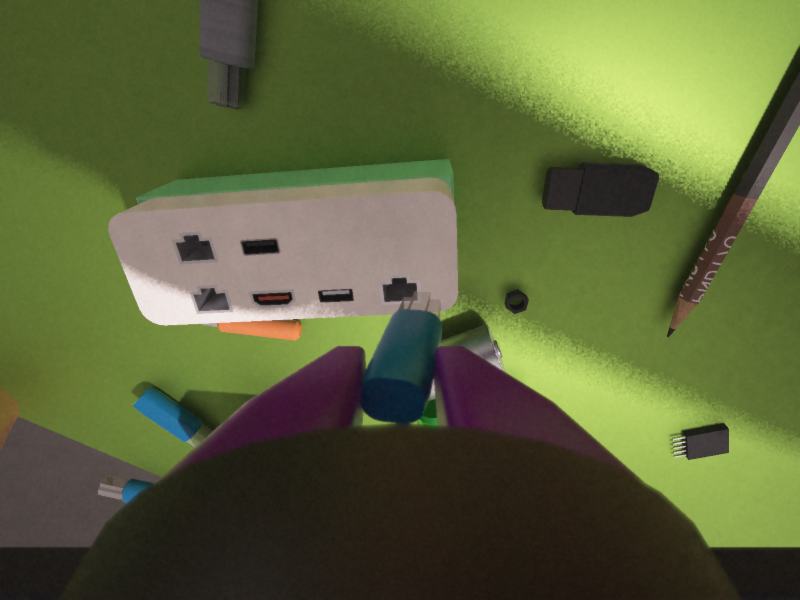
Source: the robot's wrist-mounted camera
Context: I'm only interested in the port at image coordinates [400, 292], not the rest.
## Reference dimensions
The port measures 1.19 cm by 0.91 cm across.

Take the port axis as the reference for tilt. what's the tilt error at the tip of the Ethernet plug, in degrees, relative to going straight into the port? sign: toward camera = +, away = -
-6°
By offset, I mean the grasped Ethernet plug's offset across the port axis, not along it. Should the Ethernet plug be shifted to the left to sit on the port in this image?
Yes
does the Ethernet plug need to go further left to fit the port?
yes
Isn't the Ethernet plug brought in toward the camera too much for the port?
Yes
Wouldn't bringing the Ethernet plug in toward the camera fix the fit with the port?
No
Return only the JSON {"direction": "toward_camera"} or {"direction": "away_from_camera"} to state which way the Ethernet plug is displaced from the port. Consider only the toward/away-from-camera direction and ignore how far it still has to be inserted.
{"direction": "toward_camera"}
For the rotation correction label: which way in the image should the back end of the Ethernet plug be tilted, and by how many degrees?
Right, 7°
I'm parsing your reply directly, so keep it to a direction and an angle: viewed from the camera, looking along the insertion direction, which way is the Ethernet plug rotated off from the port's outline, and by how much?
clockwise 5°
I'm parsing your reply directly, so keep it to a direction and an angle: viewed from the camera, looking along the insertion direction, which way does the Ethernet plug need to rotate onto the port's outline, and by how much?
counterclockwise 5°
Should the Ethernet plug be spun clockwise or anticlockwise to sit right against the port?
anticlockwise
